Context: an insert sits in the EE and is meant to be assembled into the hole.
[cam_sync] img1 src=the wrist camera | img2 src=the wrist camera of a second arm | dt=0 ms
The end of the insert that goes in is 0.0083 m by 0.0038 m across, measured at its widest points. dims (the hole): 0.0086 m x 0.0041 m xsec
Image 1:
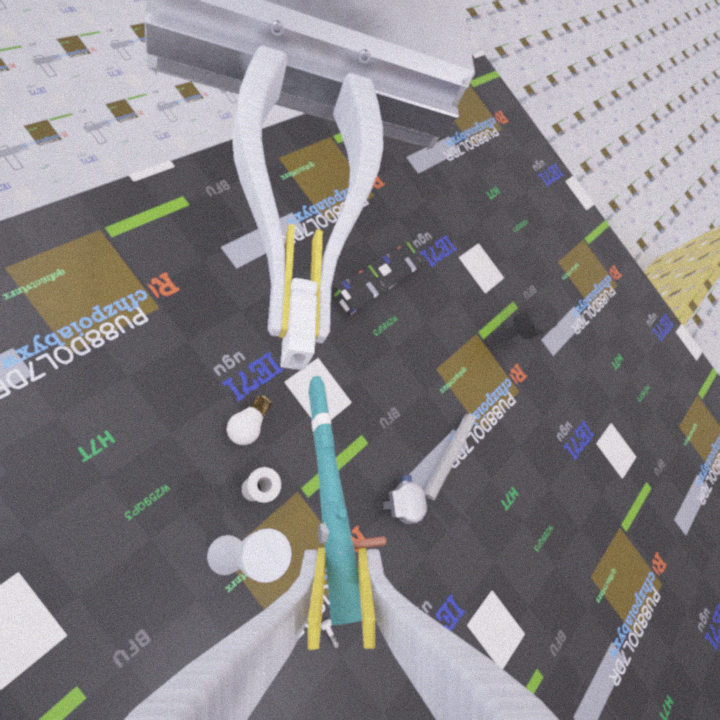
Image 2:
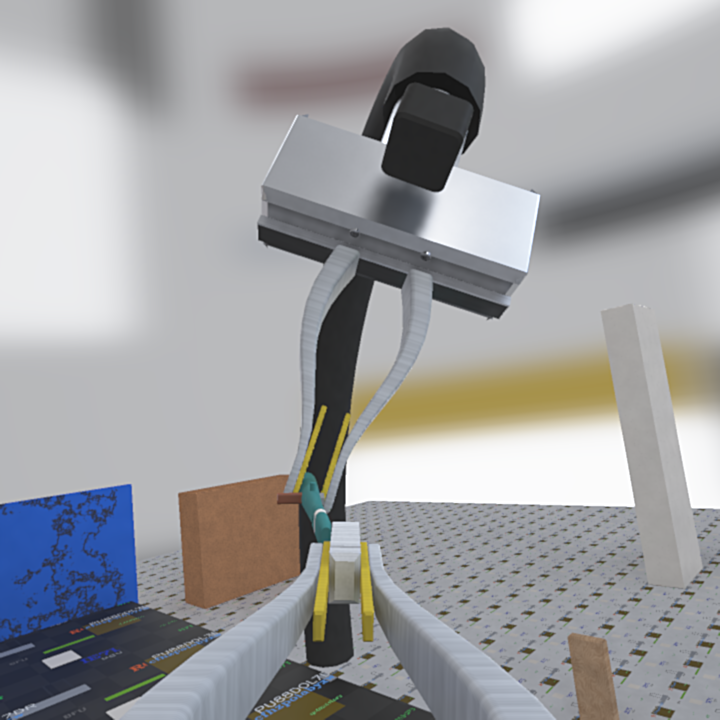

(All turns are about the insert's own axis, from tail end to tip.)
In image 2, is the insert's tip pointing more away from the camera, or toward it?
toward
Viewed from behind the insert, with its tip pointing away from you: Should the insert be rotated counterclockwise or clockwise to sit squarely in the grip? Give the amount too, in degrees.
counterclockwise, 17 degrees
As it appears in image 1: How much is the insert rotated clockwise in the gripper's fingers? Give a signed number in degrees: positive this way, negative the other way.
17
